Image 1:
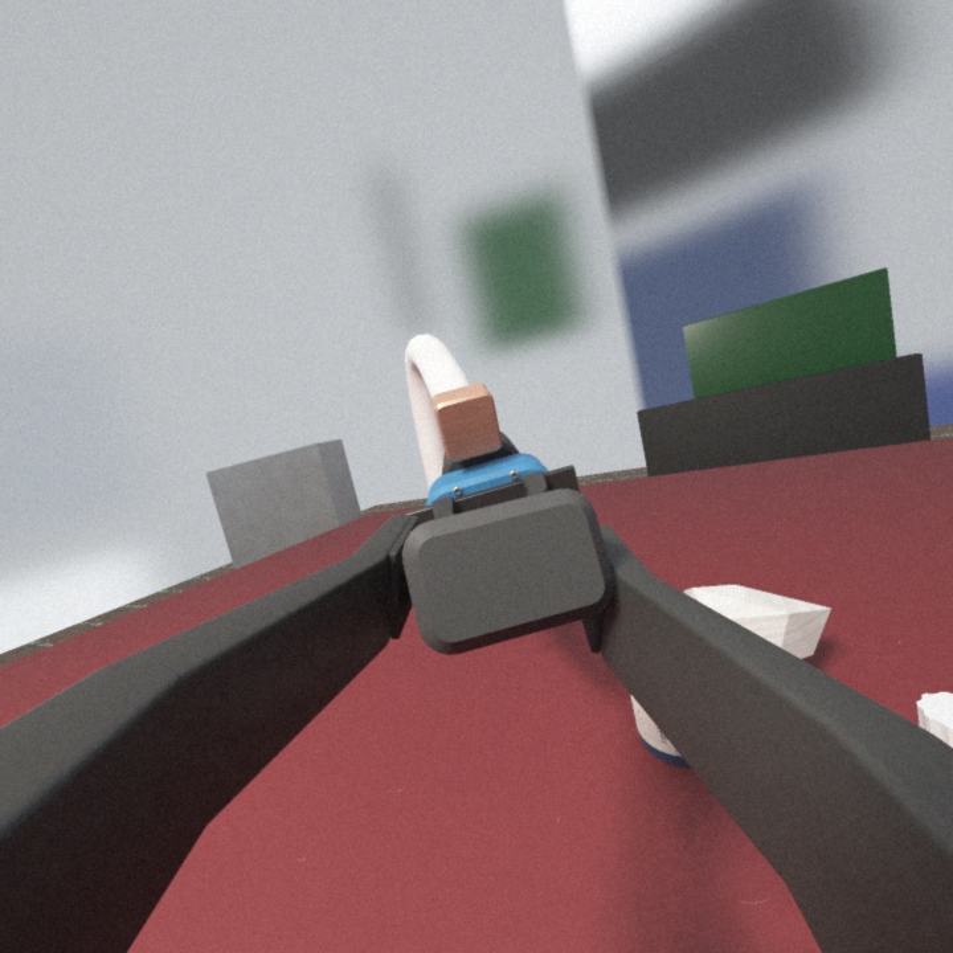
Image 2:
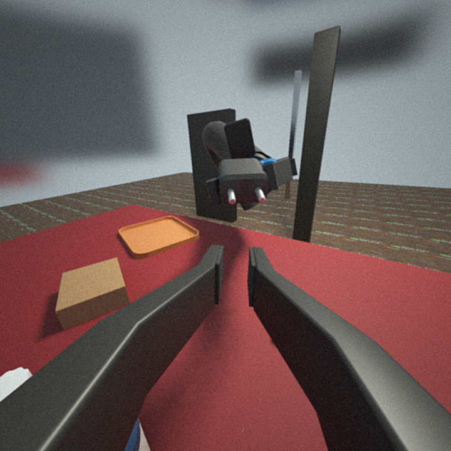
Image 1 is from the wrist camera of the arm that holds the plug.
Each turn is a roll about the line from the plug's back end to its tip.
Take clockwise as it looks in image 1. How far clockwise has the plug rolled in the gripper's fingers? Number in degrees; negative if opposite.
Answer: -17.1

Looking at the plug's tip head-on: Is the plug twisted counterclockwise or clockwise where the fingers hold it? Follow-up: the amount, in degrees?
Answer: 17.1° clockwise

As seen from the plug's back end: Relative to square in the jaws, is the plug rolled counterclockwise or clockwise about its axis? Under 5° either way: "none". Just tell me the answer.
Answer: counterclockwise

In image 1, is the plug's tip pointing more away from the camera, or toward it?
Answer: away
